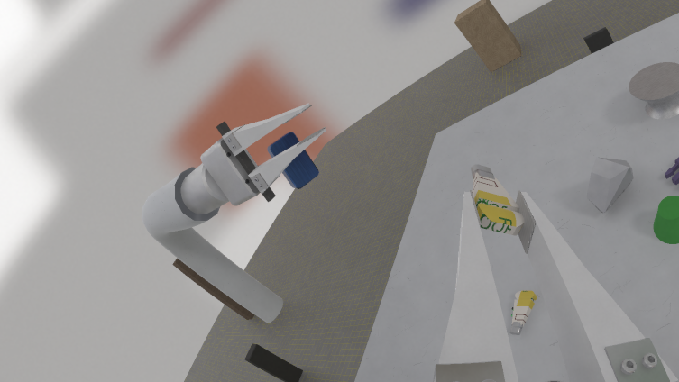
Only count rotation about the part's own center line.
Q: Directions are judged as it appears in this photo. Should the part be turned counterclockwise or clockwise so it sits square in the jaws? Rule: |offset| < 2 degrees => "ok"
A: counterclockwise
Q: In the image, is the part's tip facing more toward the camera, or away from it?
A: away
